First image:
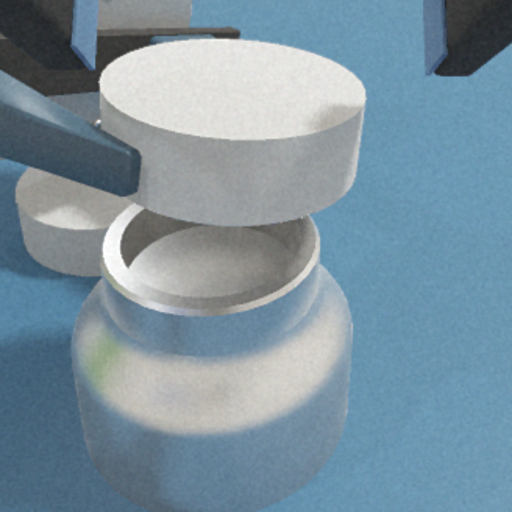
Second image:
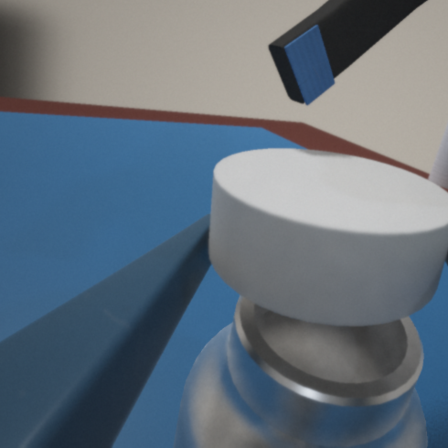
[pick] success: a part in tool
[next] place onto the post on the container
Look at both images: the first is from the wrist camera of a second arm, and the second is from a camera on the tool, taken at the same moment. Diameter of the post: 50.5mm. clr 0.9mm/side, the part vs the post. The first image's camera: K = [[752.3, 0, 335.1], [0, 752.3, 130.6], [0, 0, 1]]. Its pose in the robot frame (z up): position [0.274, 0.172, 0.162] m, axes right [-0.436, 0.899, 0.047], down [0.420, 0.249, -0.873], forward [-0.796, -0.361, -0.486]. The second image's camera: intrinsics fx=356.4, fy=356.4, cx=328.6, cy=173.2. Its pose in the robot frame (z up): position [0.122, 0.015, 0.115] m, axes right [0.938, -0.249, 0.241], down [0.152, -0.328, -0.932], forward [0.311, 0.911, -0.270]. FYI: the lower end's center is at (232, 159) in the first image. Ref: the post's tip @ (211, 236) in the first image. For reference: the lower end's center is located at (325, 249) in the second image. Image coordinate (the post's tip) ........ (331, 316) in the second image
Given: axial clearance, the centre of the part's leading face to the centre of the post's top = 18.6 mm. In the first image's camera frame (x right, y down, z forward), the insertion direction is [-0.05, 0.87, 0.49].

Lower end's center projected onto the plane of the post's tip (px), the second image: (308, 310)
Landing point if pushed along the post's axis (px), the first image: (233, 226)
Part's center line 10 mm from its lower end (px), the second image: (331, 212)
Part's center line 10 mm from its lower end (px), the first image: (234, 118)

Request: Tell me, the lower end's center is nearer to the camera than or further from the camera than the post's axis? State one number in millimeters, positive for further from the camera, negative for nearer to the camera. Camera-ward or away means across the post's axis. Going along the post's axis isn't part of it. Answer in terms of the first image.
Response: 3.7

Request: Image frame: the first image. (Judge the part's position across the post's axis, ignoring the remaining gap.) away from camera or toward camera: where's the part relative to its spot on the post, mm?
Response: away from camera, 3.7 mm

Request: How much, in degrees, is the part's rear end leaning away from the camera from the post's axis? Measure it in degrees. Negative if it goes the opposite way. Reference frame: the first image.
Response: 3.5

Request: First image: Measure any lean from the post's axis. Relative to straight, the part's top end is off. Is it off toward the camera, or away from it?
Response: away
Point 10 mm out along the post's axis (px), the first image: (210, 201)

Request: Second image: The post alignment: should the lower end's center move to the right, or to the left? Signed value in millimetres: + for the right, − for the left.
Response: 6.4
